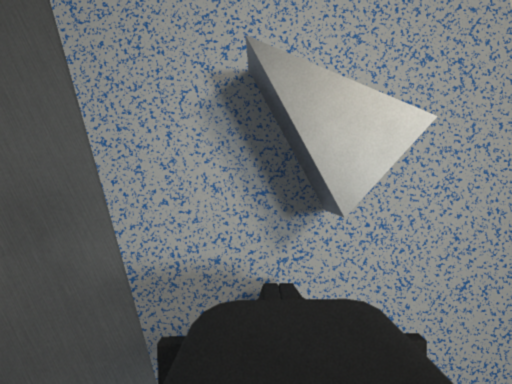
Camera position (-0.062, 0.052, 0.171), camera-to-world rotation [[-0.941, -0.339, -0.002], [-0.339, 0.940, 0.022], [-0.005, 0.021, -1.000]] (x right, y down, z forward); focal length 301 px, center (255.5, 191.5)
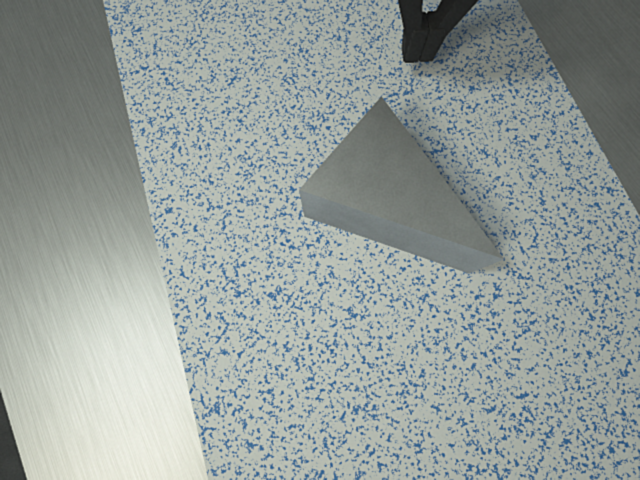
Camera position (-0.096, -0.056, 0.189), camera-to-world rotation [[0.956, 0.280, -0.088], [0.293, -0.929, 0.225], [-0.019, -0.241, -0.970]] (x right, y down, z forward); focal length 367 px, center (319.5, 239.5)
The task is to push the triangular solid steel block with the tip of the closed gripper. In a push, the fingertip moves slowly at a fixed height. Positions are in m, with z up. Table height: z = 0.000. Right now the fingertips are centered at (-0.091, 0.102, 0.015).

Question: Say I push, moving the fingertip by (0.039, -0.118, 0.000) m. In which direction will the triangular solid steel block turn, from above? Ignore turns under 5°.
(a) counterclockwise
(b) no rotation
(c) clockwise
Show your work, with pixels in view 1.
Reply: The push goes from (278, 294) to (284, 54).
In view 1, it goes mostly up.
The center of mass is at (331, 131).
The push's line passes left of the center of mass.
Pushing up, left of the center of mass, turns it clockwise.
Answer: c

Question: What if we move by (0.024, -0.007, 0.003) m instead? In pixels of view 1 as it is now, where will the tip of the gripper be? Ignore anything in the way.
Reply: (239, 268)

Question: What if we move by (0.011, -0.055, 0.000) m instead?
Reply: (294, 188)

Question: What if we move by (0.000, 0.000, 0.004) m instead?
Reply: (278, 296)
